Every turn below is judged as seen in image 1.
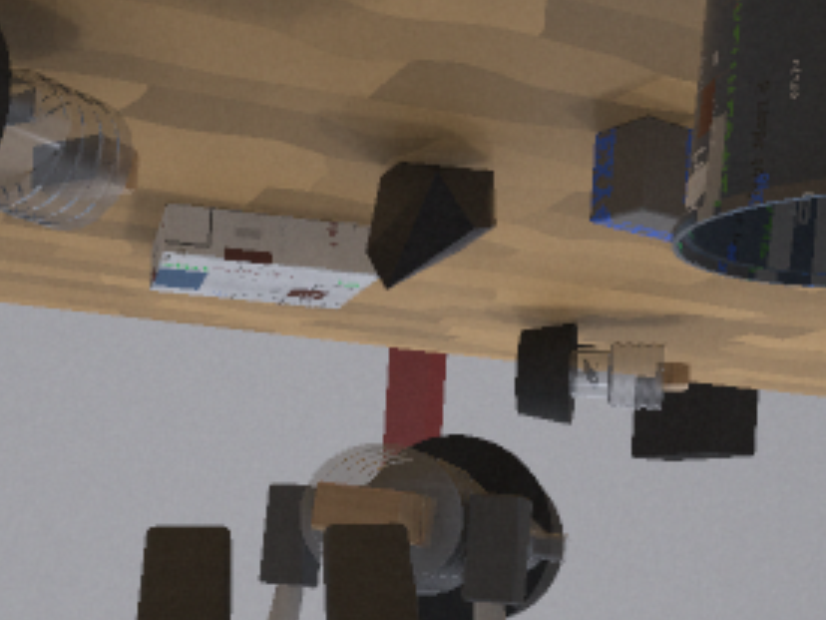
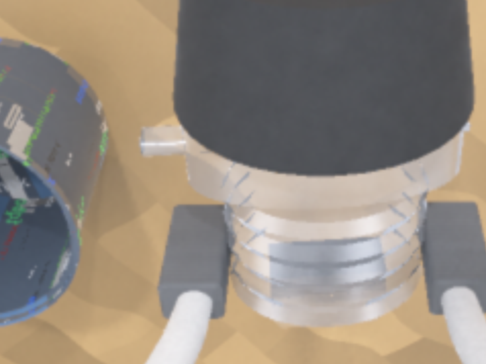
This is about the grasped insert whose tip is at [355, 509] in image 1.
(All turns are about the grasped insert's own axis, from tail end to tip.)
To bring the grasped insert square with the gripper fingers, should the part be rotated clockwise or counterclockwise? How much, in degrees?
counterclockwise, 4.3 degrees

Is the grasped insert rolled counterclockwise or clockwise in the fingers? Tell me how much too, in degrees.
clockwise, 4.3 degrees

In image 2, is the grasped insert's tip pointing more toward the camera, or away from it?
away
